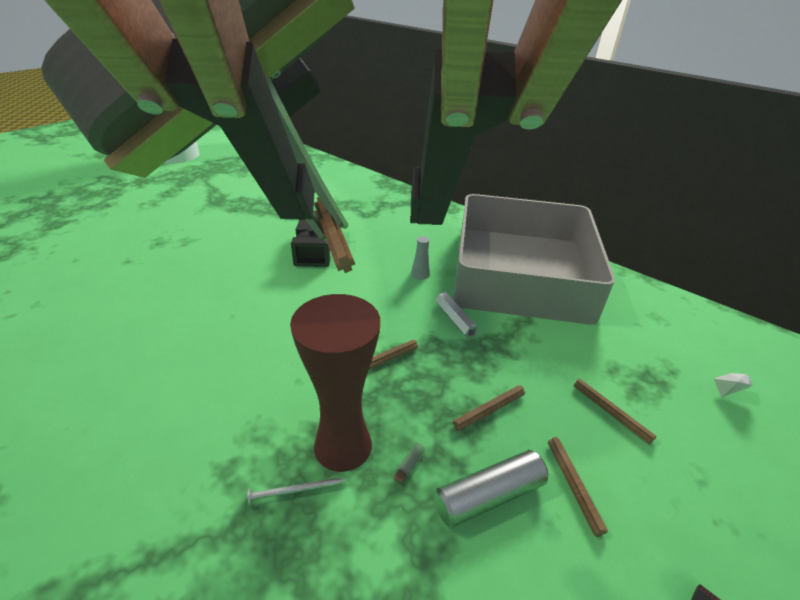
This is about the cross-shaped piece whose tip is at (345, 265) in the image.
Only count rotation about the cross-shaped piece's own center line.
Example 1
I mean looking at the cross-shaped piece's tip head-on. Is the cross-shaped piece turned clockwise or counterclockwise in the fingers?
clockwise

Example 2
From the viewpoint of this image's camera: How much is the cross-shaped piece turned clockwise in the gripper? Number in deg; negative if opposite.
16
